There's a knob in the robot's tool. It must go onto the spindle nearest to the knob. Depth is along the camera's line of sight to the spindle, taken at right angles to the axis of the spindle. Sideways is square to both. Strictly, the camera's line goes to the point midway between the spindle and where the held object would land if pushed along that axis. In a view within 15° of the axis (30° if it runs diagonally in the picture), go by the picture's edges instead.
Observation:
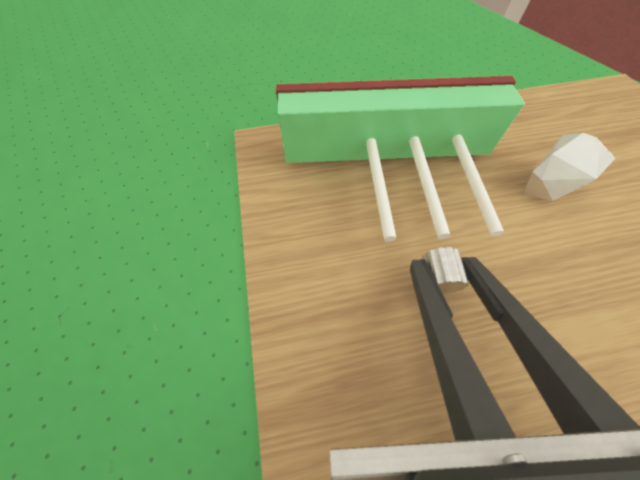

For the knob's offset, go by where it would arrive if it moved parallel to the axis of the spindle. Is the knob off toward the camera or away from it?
away
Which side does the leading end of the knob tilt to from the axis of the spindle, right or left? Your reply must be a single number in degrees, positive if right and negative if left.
2
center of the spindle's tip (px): (443, 236)
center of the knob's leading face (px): (440, 255)
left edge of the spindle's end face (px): (437, 237)
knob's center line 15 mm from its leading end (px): (447, 284)
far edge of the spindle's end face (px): (444, 238)
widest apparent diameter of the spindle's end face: 13 px
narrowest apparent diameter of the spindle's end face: 5 px
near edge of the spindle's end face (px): (443, 233)
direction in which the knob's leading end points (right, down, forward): [-0.01, -0.87, 0.50]
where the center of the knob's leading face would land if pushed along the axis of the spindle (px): (436, 244)
